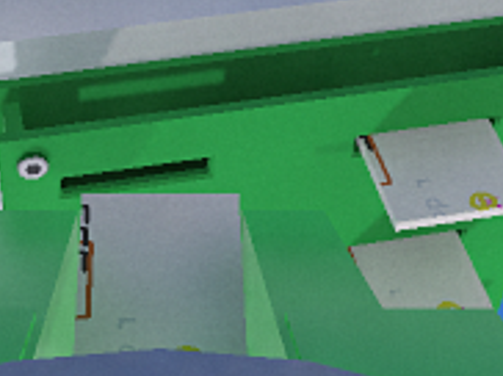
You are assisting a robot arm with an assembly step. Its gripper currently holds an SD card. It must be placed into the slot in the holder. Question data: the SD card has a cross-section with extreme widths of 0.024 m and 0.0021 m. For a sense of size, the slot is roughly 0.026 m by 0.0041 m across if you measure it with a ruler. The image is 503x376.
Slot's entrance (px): (136, 178)
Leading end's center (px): (160, 197)
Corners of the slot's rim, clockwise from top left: (61, 180), (211, 159), (210, 175), (62, 196)
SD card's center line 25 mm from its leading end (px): (160, 332)
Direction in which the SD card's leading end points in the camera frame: [0.00, -0.77, 0.63]
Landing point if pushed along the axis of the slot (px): (139, 121)
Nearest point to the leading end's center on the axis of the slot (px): (156, 253)

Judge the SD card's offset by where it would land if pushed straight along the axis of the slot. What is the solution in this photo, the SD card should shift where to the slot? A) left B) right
A

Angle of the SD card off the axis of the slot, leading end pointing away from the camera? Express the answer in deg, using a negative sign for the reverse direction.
0.0

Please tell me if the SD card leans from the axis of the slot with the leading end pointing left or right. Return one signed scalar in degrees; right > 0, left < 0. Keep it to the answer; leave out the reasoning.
11.6

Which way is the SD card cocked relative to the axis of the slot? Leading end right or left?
Right

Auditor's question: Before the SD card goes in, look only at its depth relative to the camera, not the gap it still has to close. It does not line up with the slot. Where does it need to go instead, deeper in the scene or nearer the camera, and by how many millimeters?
Deeper in the scene, 12.9 mm
